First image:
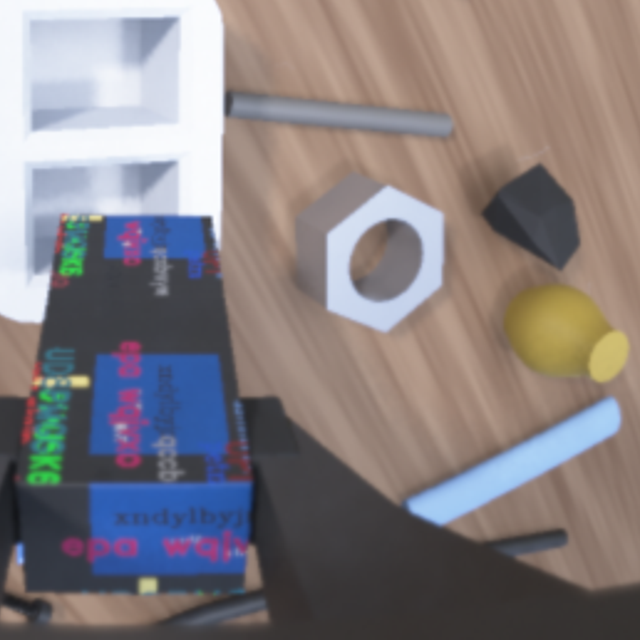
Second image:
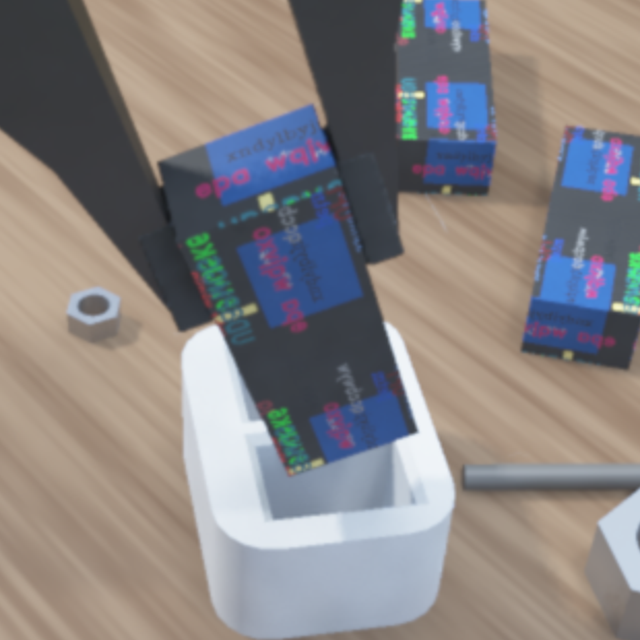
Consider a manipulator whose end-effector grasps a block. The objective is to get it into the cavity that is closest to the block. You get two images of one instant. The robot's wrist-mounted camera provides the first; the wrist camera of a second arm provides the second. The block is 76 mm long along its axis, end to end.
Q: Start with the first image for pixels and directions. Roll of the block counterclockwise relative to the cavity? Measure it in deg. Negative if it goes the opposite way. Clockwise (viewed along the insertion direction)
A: 2
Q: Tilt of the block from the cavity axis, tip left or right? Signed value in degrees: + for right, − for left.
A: 18
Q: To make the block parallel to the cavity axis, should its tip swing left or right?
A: Left
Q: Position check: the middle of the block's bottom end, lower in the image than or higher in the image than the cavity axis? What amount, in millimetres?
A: 2.8 mm lower
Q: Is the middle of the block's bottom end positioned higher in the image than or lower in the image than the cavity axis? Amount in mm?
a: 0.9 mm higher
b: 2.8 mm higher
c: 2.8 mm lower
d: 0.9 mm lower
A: c
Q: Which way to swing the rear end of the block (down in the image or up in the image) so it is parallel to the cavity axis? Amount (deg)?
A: 9° up
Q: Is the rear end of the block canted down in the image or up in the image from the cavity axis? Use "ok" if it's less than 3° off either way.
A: Down
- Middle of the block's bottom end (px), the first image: (136, 259)
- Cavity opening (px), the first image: (110, 220)
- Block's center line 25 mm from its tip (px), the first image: (136, 329)
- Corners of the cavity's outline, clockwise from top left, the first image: (34, 171), (183, 161), (182, 265), (36, 278)
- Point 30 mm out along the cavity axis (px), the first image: (159, 265)
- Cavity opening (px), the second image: (334, 468)
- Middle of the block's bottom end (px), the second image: (342, 418)
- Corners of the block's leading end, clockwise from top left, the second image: (268, 404), (395, 361), (420, 434), (289, 477)
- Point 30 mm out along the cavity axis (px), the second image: (343, 363)
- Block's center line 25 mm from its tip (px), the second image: (315, 349)
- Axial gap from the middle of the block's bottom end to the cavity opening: 17.4 mm
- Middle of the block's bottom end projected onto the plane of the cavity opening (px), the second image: (337, 478)
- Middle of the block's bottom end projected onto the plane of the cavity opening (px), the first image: (110, 233)
